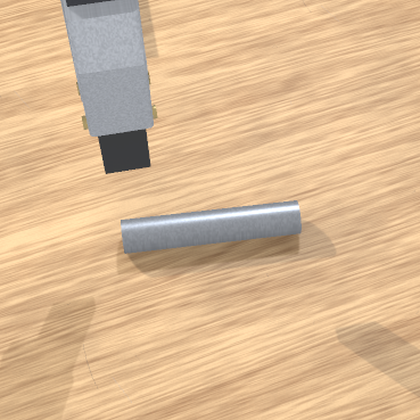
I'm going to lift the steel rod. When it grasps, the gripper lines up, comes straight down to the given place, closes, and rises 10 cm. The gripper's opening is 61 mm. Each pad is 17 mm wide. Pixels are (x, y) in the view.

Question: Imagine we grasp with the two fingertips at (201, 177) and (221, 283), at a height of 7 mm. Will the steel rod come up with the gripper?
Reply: Yes
